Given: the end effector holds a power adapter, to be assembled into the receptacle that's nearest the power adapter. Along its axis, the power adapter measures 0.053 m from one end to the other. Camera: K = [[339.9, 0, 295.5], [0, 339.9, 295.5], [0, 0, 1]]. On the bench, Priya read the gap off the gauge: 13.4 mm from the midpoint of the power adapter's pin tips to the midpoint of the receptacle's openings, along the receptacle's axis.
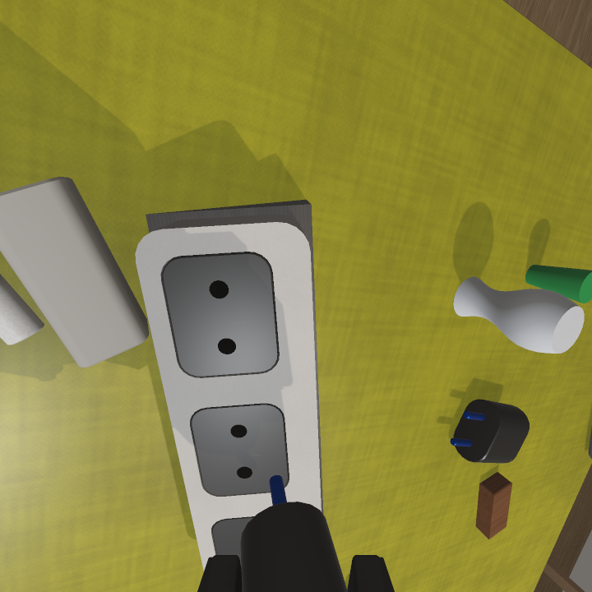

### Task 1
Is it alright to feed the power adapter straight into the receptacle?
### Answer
Not yet. Swing the power adapter's rear end 8° to the left and 2° further from the camera, pivoting on its tip. Turn it 3° anticlockwise, as seen from its rear end. Move the power adapter 13.1 mm to the left and 7.1 mm nearer to the camera. Then push it straight in.

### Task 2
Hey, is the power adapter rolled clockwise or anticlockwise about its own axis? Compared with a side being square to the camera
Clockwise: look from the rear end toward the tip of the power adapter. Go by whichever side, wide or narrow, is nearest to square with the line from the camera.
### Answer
clockwise

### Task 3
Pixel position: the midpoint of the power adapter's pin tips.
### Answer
[276, 501]

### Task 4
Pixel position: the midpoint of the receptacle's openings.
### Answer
[241, 452]

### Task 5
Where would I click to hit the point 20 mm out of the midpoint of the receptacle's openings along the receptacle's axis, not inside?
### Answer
[234, 503]

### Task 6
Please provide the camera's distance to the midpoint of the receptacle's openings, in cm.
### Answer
13.6 cm

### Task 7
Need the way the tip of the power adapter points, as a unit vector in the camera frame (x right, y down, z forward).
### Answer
[-0.19, -0.30, 0.93]

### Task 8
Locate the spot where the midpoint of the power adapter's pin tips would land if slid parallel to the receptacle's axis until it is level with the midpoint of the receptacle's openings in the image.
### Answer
[276, 468]

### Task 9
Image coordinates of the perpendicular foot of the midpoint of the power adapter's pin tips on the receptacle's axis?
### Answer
[237, 484]

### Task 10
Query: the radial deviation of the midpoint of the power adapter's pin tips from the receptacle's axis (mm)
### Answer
14.8 mm
